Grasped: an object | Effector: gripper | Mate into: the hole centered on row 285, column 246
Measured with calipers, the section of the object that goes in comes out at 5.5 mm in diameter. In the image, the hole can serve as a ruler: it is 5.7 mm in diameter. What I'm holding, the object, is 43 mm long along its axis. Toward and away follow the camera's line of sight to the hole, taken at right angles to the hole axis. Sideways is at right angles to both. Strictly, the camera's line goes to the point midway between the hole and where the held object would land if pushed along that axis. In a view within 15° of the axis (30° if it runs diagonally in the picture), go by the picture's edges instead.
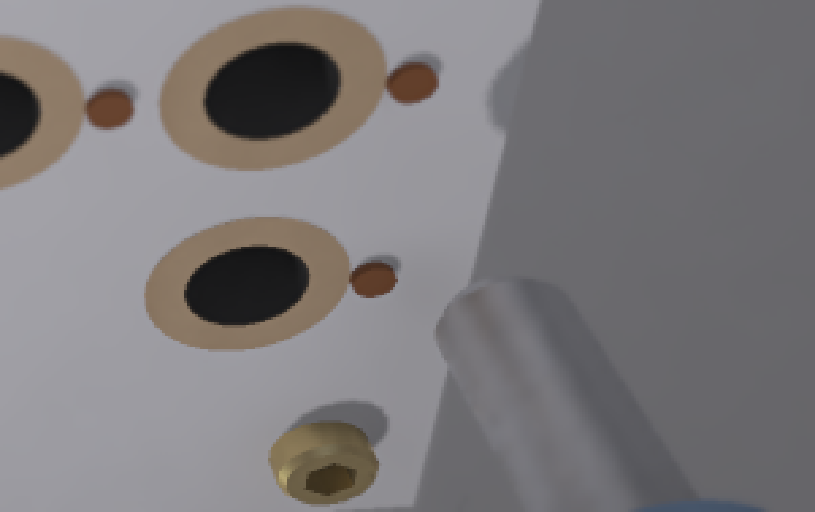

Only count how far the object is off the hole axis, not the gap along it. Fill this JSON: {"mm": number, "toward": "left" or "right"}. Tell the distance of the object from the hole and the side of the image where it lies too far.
{"mm": 9.0, "toward": "right"}
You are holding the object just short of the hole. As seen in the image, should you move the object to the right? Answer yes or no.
No
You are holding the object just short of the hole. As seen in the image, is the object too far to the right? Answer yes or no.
Yes
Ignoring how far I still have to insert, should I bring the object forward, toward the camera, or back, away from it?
I should bring it back.
